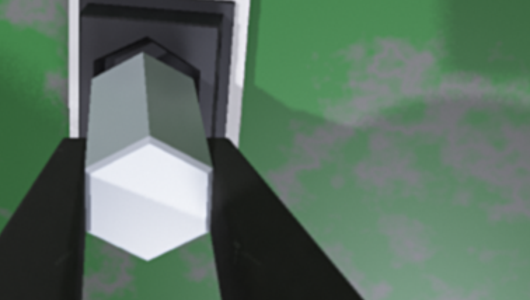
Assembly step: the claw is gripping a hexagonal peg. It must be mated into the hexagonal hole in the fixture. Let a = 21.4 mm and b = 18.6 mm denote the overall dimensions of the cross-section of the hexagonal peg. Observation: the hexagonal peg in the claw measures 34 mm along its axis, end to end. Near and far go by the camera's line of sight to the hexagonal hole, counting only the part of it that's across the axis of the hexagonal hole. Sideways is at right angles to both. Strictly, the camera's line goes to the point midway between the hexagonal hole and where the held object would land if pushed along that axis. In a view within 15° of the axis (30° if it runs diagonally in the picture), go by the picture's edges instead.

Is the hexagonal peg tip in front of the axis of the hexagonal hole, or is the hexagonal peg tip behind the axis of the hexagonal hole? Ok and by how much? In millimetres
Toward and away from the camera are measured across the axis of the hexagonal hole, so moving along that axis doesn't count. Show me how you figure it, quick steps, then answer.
Leading end at [142, 103], hexagonal hole at [145, 94]
Gap along the axis ≈ 4.3 mm
Pushed straight in, it lands at [146, 94]
Its miss has a component of 0.3 px away from the viewer
Scale that way ≈ 4.7 px/mm
Offset = 0.3 / 4.7 = 0.1 mm
So: behind, 0.1 mm
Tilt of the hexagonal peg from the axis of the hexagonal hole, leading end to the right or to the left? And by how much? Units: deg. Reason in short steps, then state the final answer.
Leading end at [142, 103]
30 mm back along its center line: [147, 190]
If it were straight, that would be at [106, 184]
The difference has a component of 39.7 px to the right
At about 6.62 px/mm, that's 39.7 / 6.62 = 6.0 mm
Its back end leans asin(6.0 / 30) = 12° that way, so its leading end points to the left
So: left, 12°
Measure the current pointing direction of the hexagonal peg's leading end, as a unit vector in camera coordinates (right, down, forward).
[0.00, -0.35, 0.94]
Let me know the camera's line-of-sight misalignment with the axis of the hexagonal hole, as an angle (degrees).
26°
